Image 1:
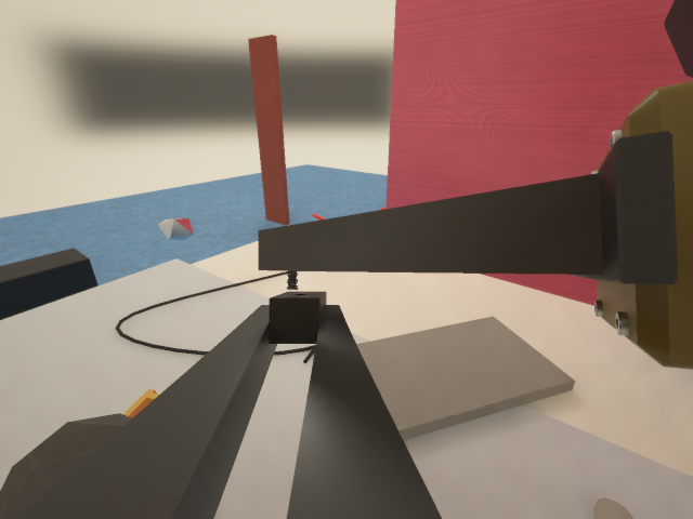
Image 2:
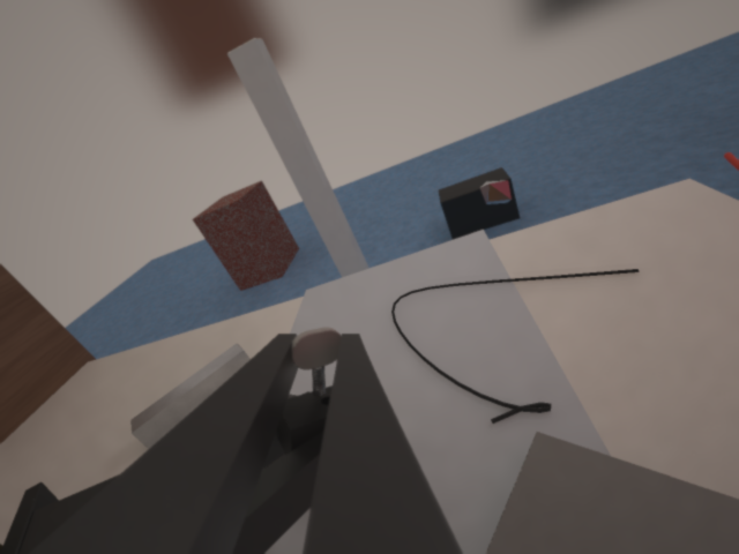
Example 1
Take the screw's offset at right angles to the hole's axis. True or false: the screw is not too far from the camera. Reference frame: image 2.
False
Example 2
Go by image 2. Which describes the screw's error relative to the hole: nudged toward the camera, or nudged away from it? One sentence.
It's nudged away from the camera.
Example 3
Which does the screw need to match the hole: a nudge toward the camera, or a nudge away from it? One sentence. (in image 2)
It needs a nudge toward the camera.
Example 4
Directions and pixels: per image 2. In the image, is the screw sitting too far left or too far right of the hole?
Left
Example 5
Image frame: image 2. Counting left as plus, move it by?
-3.3 mm
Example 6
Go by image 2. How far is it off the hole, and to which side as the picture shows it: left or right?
3.3 mm to the left
